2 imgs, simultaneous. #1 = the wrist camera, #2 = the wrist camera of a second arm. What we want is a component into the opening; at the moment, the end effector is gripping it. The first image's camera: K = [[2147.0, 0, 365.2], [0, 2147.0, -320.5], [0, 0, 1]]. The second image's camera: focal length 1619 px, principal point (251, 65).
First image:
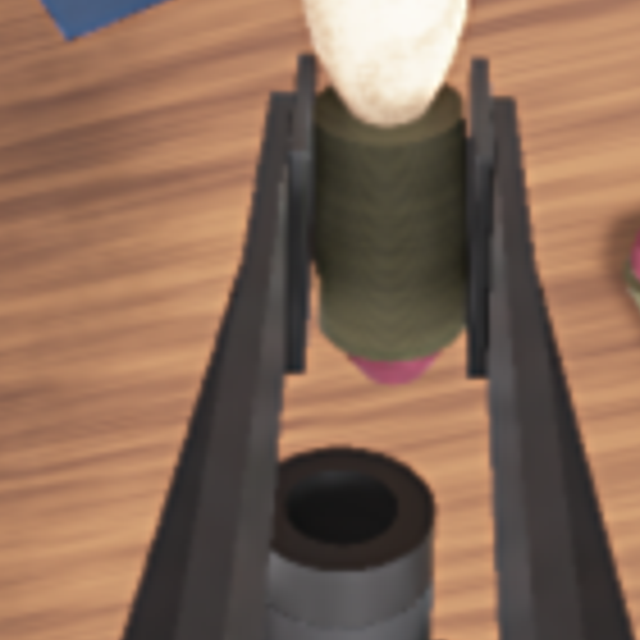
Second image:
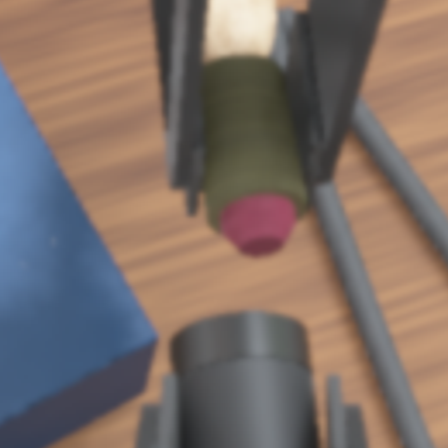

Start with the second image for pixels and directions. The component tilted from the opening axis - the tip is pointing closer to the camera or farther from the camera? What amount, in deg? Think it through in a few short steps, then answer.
Tip at (262, 247)
30 mm back along its center line: (234, 70)
If it were straight, that would be at (242, 68)
The difference has a component of 0.4 px farther from the camera
At about 3.63 px/mm, that's 0.4 / 3.63 = 0.1 mm
Its rear end leans asin(0.1 / 30) = 0° that way
Answer: 0°

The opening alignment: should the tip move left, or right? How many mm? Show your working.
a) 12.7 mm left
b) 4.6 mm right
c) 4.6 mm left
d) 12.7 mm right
Tip at (262, 247), opening at (238, 340)
Gap along the axis ≈ 14.9 mm
Pushed straight in, it lands at (273, 345)
Its miss has a component of 33.9 px right
Scale that way ≈ 7.44 px/mm
Offset = 33.9 / 7.44 = 4.6 mm
Answer: c

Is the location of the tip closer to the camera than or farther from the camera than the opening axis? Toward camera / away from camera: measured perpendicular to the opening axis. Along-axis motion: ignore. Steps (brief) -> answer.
The second image: tip at (262, 247), opening at (238, 340)
The first image: tip at (393, 365), opening at (341, 506)
Let g be the gap along the axis, d the offset away from the second image's camera, and s the offset to the right in the second image
s ≈ 4.6 mm
In the second image it looks 12.5 mm out along the axis: 0.92 g - 0.4 d = 12.5
In the first image it looks 12.9 mm out along the axis: 0.78 g + 0.61 d - 0.09 s = 12.9
Solving: g = 14.8 mm, d = 2.9 mm
Answer: Farther

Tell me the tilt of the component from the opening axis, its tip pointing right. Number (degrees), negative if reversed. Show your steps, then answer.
Tip at (262, 247)
30 mm back along its center line: (234, 70)
If it were straight, that would be at (242, 68)
The difference has a component of 8.5 px left
At about 6.66 px/mm, that's 8.5 / 6.66 = 1.3 mm
Its rear end leans asin(1.3 / 30) = 2° that way, so its tip points right
Answer: 2
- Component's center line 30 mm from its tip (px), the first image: (387, 88)
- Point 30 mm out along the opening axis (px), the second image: (219, 147)
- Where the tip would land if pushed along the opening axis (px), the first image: (390, 493)

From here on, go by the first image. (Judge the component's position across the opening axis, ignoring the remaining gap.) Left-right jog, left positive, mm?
4.9 mm

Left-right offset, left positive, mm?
-4.9 mm

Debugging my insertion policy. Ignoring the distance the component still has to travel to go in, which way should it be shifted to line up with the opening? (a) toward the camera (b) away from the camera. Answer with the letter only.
a

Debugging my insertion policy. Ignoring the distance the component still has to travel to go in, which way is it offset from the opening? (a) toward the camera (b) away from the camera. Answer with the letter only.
b
